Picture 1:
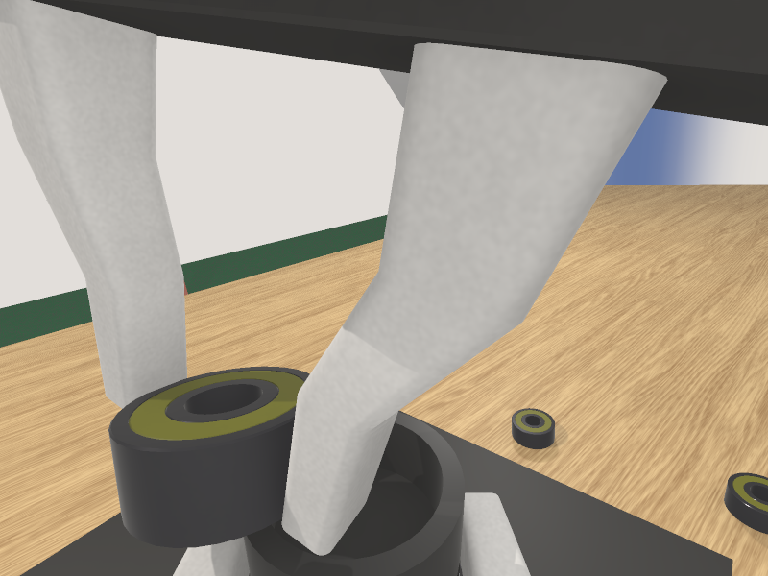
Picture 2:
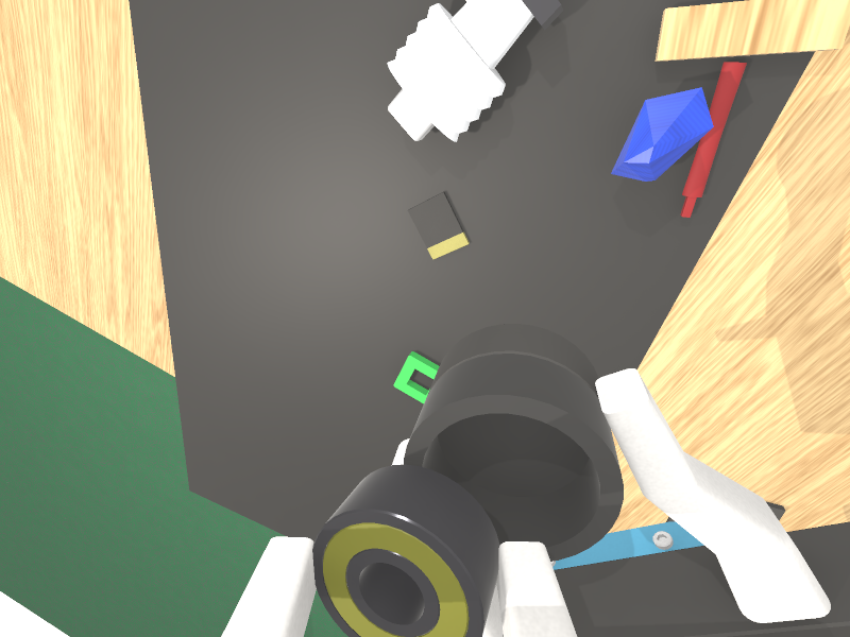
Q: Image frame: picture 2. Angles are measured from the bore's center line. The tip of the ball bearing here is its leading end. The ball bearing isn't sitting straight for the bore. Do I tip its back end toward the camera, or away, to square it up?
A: Away
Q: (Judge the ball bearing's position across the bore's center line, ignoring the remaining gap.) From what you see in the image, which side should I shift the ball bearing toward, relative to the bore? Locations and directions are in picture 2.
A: The right
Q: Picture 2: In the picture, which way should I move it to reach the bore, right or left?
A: right
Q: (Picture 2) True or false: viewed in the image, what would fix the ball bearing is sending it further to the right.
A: True
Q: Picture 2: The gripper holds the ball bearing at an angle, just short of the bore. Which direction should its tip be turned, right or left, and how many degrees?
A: Left, 8 degrees
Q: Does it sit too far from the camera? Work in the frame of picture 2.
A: Yes.
